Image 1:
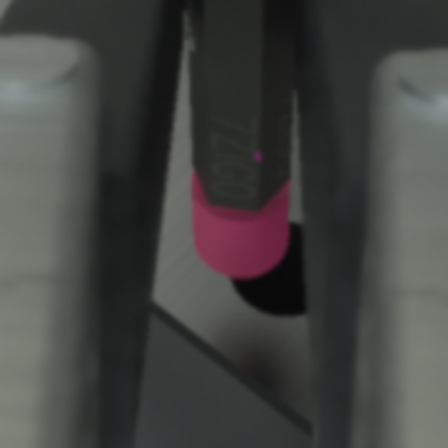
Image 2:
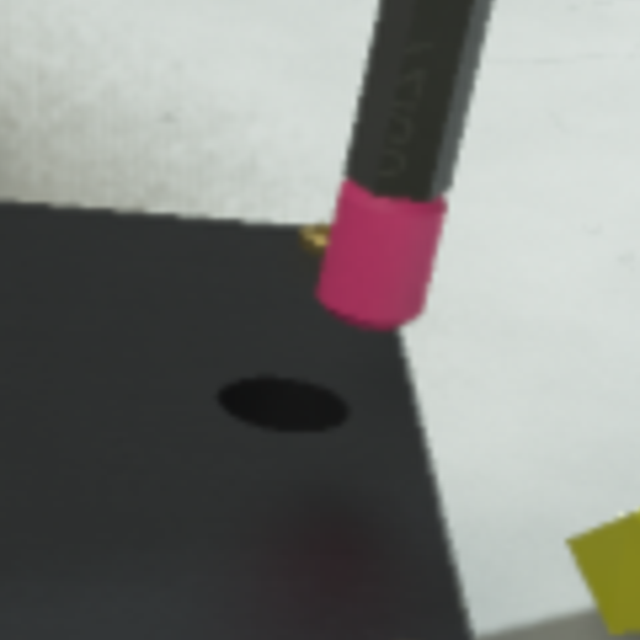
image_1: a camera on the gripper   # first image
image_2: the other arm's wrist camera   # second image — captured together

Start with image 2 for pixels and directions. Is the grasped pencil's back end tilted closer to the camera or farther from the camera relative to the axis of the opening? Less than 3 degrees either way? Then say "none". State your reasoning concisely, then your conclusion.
If it were straight, the grasped pencil would be seen about 68° from end-on
It's seen about 69° from end-on
Its back end leans 69 - 68 = 1° farther from the camera, so its lower end points closer to the camera
Answer: none
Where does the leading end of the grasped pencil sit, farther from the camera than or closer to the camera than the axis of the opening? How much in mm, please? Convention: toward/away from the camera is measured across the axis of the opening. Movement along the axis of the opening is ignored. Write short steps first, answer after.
Image 2: lower end at (367, 313), opening at (283, 404)
Image 1: lower end at (240, 241), opening at (284, 267)
Let g be the gap along the axis, d the offset away from image 2's camera, and s the offset to the right in image 2
s ≈ 5.3 mm
In image 2 it looks 7.8 mm out along the axis: 0.92 g + 0.4 d = 7.8
In image 1 it looks 1.9 mm out along the axis: 0.55 g - 0.56 d - 0.62 s = 1.9
Solving: g = 8.8 mm, d = -0.7 mm
Answer: closer, 0.7 mm
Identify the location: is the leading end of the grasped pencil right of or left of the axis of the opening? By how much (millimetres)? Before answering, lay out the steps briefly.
Lower end at (367, 313), opening at (283, 404)
Gap along the axis ≈ 8.8 mm
Pushed straight in, it lands at (350, 417)
Its miss has a component of 67.7 px right
Scale that way ≈ 12.68 px/mm
Offset = 67.7 / 12.68 = 5.3 mm
Answer: right, 5.3 mm
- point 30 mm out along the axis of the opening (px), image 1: (301, 57)
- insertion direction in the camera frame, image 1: [-0.03, 0.75, 0.66]
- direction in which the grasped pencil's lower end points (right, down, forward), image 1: [-0.01, 0.73, 0.69]
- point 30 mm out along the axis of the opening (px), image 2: (342, 37)
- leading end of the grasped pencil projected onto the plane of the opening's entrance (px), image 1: (238, 296)
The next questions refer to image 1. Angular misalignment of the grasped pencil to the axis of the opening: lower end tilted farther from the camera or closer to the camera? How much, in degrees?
farther, 2 degrees
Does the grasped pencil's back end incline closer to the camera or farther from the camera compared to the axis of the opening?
closer
